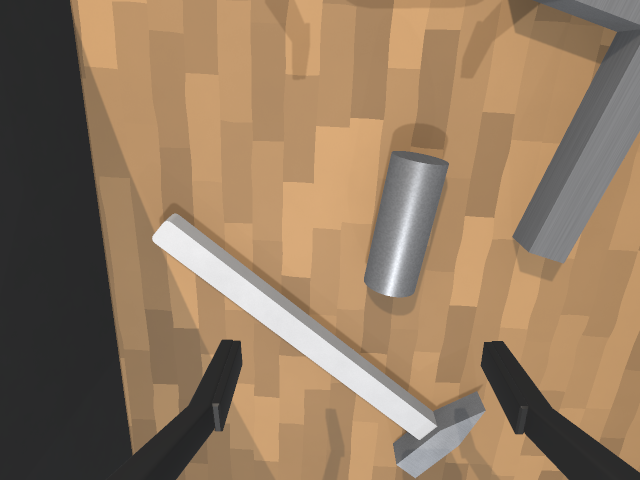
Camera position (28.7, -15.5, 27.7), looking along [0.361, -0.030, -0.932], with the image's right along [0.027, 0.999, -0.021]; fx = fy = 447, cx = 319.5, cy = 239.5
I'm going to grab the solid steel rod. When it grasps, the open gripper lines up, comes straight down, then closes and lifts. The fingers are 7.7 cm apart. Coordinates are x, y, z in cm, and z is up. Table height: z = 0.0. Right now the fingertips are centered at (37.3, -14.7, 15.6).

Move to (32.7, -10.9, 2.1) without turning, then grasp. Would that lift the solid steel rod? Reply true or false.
false

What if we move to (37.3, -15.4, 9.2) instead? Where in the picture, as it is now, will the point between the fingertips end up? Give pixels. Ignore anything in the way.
(335, 268)

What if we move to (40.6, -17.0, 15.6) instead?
(292, 431)

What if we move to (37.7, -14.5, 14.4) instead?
(362, 341)

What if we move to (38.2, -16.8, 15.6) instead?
(296, 376)

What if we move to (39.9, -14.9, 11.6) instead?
(348, 347)

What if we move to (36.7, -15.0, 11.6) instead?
(345, 280)

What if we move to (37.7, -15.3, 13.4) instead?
(339, 327)
